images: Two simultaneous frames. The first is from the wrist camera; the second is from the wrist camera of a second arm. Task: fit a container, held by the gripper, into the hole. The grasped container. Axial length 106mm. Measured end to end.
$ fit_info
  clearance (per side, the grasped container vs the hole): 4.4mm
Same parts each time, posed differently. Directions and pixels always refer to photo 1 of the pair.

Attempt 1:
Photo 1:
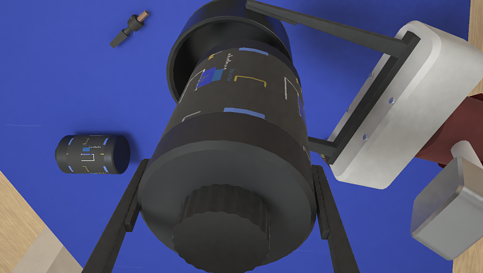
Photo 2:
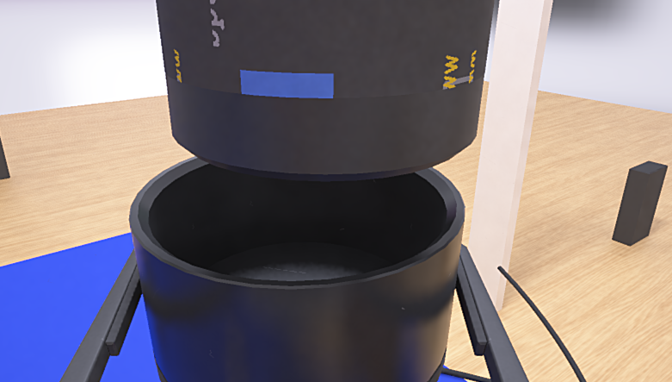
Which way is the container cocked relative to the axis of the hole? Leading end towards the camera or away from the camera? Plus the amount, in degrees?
Away, 1°
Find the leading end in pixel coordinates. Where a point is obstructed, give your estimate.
(245, 92)
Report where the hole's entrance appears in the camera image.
(230, 81)
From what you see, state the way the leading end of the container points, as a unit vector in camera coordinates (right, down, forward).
[0.08, -0.57, 0.82]

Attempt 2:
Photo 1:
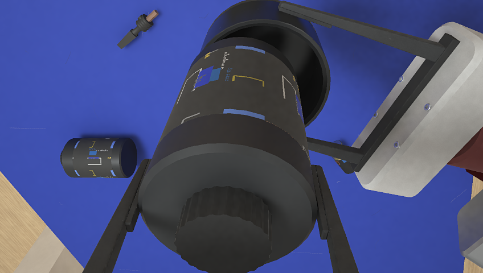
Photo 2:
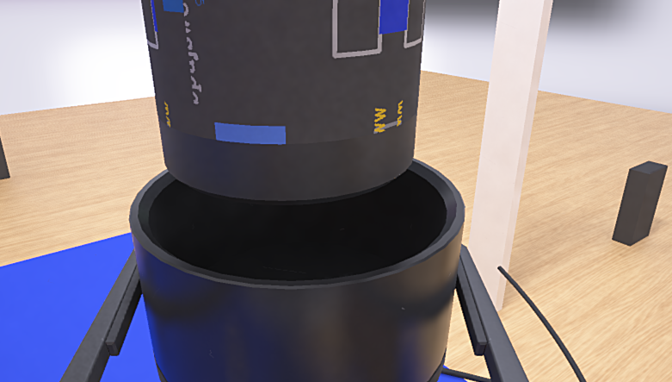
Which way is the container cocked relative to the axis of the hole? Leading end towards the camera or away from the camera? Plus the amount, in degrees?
0°
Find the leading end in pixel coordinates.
(241, 89)
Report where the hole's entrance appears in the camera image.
(261, 88)
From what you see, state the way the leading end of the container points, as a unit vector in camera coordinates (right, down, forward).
[0.05, -0.59, 0.81]

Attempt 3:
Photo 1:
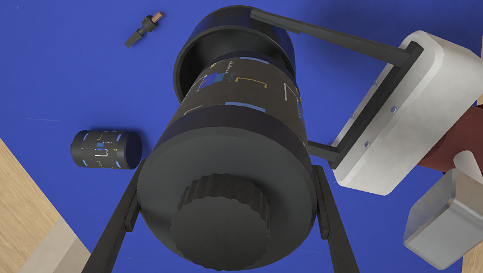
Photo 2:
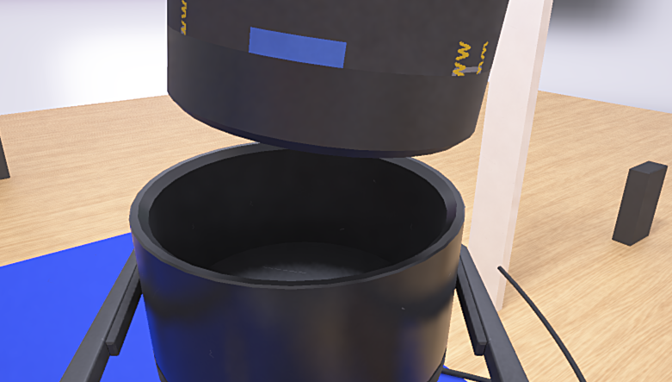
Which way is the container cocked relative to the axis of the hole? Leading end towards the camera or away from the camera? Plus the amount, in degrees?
Away, 8°
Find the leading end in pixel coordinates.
(245, 103)
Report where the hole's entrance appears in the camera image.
(233, 87)
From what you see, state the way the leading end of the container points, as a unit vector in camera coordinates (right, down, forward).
[0.08, -0.47, 0.88]
